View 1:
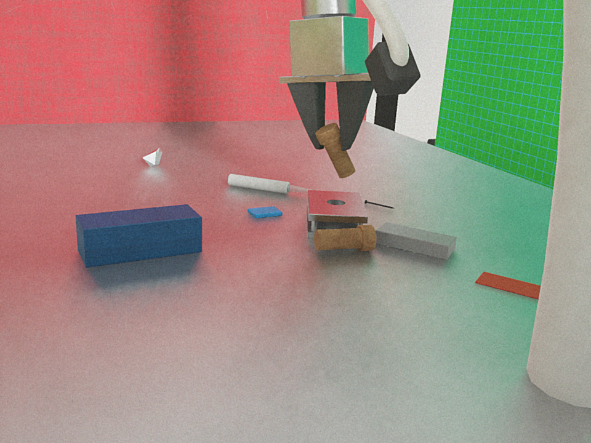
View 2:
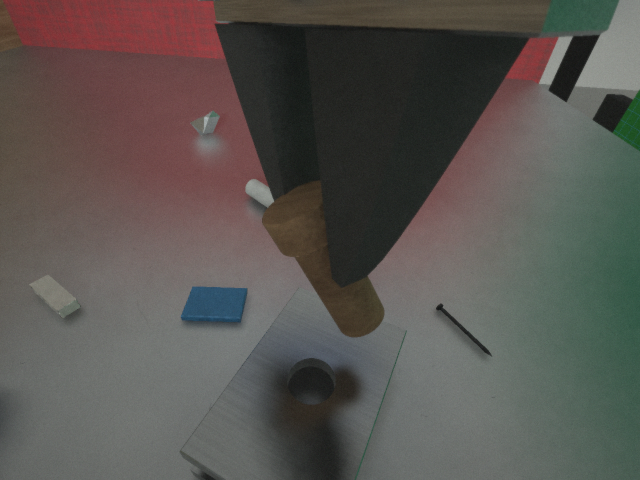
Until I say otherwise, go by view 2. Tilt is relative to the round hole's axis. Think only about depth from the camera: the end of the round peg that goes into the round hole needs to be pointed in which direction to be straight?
Away from the camera
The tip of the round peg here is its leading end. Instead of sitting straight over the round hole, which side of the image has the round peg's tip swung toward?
Right
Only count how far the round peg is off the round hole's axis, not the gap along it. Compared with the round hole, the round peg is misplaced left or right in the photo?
Right
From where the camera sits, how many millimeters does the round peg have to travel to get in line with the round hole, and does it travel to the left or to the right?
13.9 mm, to the left
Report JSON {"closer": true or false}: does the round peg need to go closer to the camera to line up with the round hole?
{"closer": true}
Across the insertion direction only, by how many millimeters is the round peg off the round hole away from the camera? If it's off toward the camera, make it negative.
+12.6 mm
